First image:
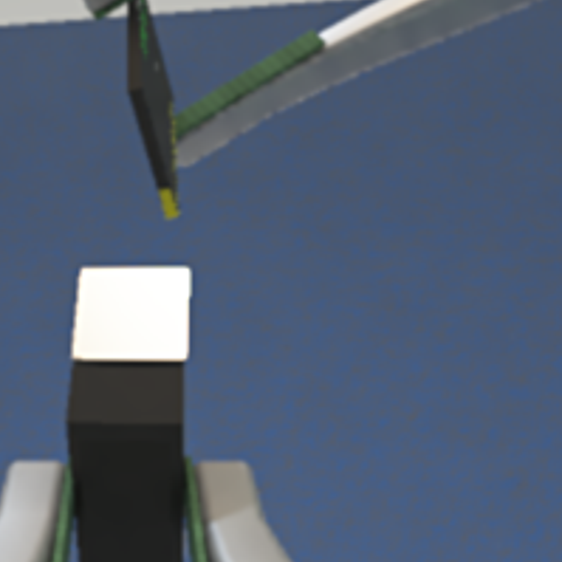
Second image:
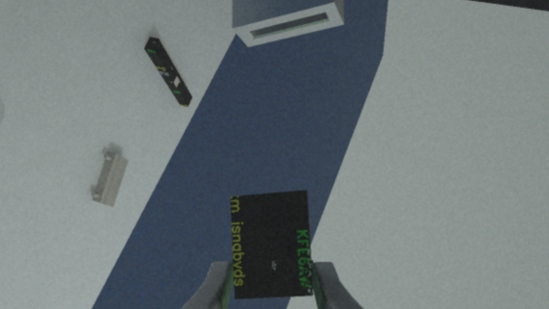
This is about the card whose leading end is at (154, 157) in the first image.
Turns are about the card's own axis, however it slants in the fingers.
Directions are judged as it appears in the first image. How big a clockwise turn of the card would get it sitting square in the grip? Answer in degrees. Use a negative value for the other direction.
-11

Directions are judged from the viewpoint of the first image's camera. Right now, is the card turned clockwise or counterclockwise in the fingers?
Clockwise

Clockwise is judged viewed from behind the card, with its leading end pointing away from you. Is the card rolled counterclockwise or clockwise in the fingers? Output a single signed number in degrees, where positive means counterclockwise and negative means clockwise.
11

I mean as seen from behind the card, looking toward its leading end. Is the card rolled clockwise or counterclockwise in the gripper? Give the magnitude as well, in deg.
11 deg counterclockwise
